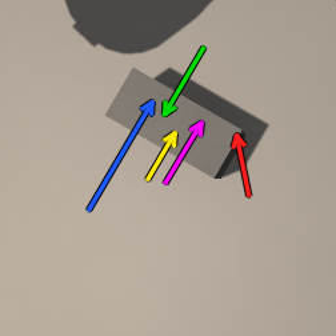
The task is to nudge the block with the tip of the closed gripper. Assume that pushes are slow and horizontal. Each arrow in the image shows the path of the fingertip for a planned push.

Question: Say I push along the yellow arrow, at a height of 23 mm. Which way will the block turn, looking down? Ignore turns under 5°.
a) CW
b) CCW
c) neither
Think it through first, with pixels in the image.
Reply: The push goes from (148, 179) to (174, 133).
In the image, it goes mostly up.
The center of mass is at (179, 126).
The push's line passes through the center of mass.
Pushing up, through the center of mass, slides it with almost no turn.
Answer: c
